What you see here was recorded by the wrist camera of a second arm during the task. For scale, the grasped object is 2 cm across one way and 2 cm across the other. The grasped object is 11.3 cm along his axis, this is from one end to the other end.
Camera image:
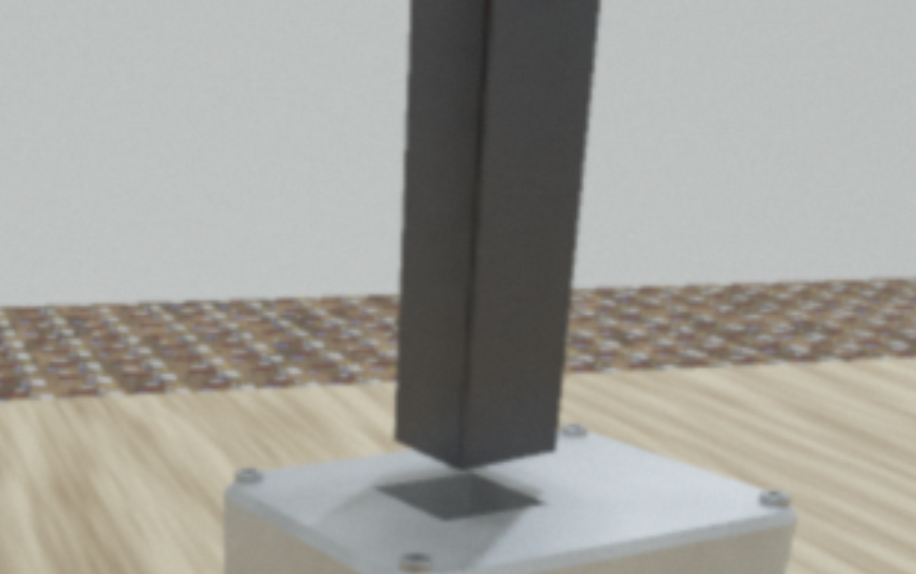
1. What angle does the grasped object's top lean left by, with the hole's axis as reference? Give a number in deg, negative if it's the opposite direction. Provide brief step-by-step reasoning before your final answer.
Bottom at [473, 445]
50 mm back along its center line: [496, 109]
If it were straight, that would be at [504, 108]
The difference has a component of 7.6 px left
At about 6.85 px/mm, that's 7.6 / 6.85 = 1.1 mm
Its top leans asin(1.1 / 50) = 1° that way, so its bottom points right
Final answer: 1

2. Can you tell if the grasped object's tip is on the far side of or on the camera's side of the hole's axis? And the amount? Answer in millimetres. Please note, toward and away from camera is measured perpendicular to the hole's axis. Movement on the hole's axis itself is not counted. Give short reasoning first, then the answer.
Bottom at [473, 445], hole at [458, 495]
Gap along the axis ≈ 5.0 mm
Pushed straight in, it lands at [471, 475]
Its miss has a component of 21.0 px away from the camera
Scale that way ≈ 1.7 px/mm
Offset = 21.0 / 1.7 = 12.4 mm
Final answer: 12.4 mm to the far side

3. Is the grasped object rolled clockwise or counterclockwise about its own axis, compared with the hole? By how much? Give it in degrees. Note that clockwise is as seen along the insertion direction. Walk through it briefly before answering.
Across its bottom, its midline runs from [424, 455] to [522, 436]
Matched to the hole, that would run from [423, 455] to [522, 436]
So it's rolled about 0°
Final answer: 0°
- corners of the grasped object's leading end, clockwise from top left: [389, 439], [486, 421], [560, 451], [460, 471]
